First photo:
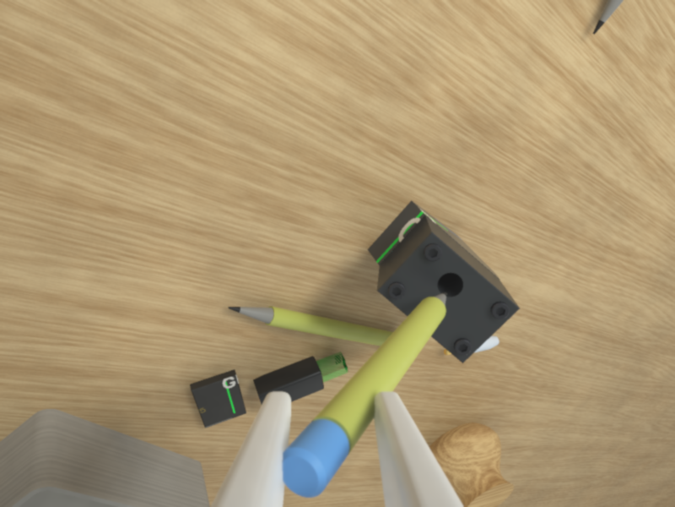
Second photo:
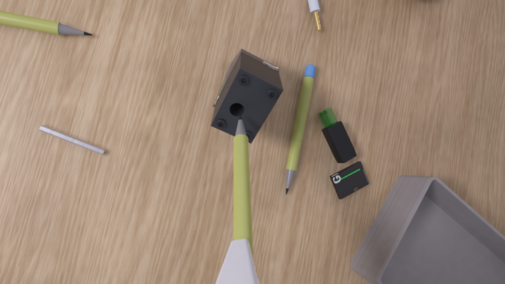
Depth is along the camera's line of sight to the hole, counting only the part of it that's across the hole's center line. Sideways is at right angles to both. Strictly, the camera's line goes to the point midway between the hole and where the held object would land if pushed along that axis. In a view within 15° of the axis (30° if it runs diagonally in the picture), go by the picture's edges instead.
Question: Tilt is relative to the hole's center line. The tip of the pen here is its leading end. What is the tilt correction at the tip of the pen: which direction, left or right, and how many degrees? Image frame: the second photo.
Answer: Right, 3.2°
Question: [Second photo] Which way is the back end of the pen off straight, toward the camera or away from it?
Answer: Away from the camera, by 17.2°.
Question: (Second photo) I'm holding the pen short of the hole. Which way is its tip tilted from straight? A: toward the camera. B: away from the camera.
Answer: A
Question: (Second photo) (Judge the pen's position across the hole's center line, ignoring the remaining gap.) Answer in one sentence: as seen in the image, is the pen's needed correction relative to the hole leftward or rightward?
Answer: Its needed correction is leftward.
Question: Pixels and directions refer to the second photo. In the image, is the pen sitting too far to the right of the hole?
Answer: Yes
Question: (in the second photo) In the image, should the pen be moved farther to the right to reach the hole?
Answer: No
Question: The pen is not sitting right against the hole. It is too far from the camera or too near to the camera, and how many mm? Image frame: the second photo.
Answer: Too far from the camera, by 1.6 mm.
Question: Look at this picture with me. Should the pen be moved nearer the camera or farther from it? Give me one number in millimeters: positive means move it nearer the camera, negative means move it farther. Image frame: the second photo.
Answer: +1.6 mm
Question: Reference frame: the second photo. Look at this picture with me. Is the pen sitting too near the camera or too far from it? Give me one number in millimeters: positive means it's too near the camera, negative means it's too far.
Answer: -1.6 mm
